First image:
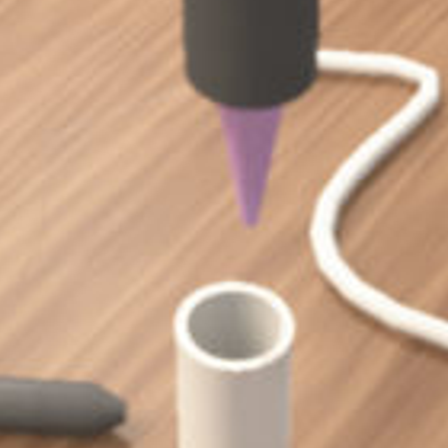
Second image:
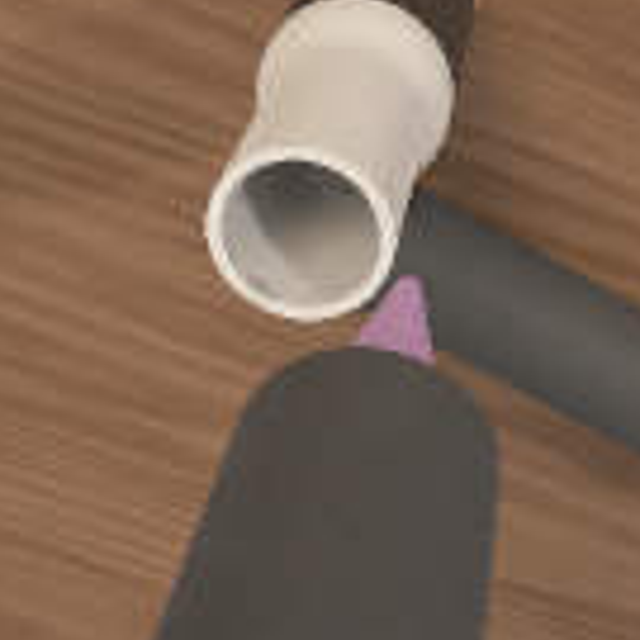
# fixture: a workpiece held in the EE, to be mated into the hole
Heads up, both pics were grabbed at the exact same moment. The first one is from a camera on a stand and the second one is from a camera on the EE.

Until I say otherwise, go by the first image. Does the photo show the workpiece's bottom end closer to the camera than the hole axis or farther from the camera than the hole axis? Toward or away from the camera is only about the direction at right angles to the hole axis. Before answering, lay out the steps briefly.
The first image: tip at (250, 221), hole at (234, 325)
The second image: tip at (408, 289), hole at (300, 235)
Let g be the gap along the axis, d the offset away from the first image's camera, and s the offset to the right in the first image
s ≈ 2.4 mm
In the first image it looks 15.7 mm out along the axis: 0.7 g + 0.71 d = 15.7
In the second image it looks 0.9 mm out along the axis: 0.43 g - 0.51 d + 0.74 s = 0.9
Solving: g = 11.2 mm, d = 11.1 mm
=> Farther
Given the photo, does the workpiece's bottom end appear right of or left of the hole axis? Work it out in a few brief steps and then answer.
Tip at (250, 221), hole at (234, 325)
Gap along the axis ≈ 11.1 mm
Pushed straight in, it lands at (249, 274)
Its miss has a component of 15.2 px right
Scale that way ≈ 6.43 px/mm
Offset = 15.2 / 6.43 = 2.4 mm
=> Right
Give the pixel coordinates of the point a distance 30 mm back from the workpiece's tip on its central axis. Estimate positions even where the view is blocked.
(250, 67)
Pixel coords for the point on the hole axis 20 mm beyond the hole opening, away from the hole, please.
(234, 227)
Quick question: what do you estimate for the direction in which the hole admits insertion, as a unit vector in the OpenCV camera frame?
[0.04, 0.85, 0.52]
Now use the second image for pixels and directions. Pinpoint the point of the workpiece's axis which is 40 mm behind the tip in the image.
(348, 543)
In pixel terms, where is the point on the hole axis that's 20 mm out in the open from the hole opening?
(263, 330)
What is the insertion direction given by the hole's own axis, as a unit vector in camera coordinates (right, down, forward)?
[0.01, -0.50, 0.86]
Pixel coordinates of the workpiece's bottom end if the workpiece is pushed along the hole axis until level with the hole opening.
(419, 238)
